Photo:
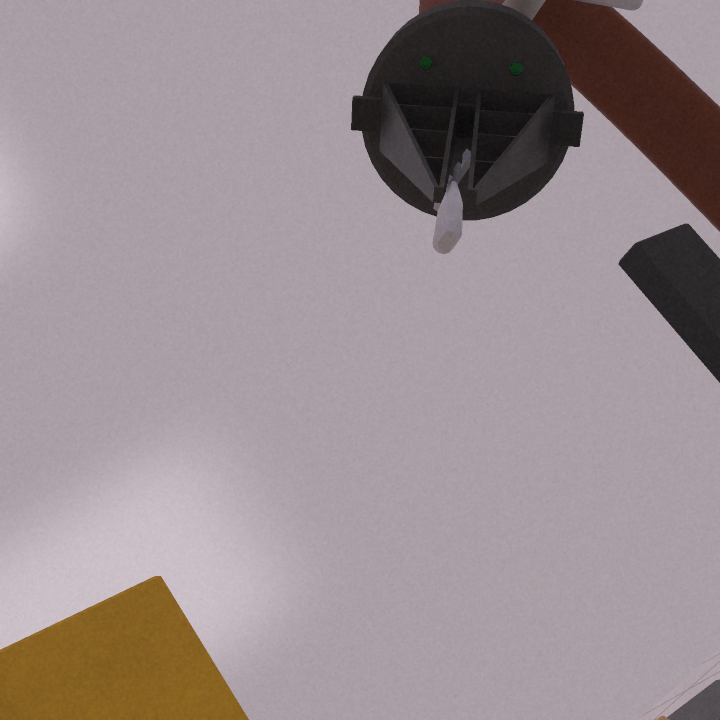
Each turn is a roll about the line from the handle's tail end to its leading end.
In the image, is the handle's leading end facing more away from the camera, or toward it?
Toward

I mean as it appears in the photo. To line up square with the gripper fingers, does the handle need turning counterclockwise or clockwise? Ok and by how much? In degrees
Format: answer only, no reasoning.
30 degrees counterclockwise
